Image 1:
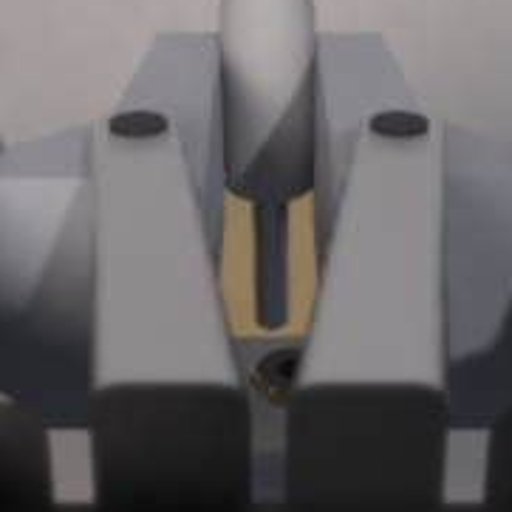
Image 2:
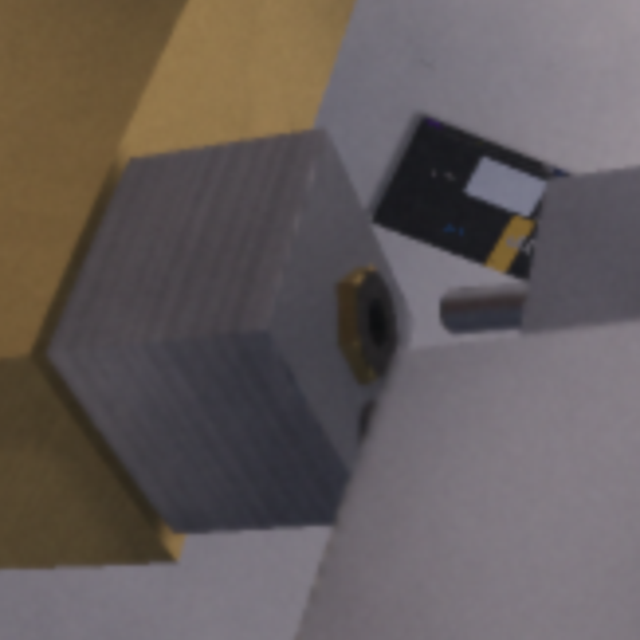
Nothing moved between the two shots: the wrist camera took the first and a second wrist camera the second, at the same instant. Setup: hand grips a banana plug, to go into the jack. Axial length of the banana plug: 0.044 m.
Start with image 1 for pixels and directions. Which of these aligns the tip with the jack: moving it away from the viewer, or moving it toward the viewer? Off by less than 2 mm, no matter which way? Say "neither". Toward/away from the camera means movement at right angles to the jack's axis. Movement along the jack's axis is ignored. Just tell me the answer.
away

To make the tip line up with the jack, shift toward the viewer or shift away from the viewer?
away

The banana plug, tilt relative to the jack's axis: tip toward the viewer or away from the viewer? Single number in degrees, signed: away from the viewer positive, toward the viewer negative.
2
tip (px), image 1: (272, 323)
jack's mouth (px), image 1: (295, 369)
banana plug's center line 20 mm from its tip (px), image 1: (269, 165)
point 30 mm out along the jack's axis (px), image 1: (296, 134)
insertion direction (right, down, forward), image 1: [0.01, 0.92, 0.40]
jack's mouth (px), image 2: (377, 323)
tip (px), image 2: (445, 312)
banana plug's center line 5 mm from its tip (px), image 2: (500, 307)
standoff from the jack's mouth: 7.7 mm
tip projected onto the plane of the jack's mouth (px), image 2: (361, 322)
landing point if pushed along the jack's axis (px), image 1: (272, 381)
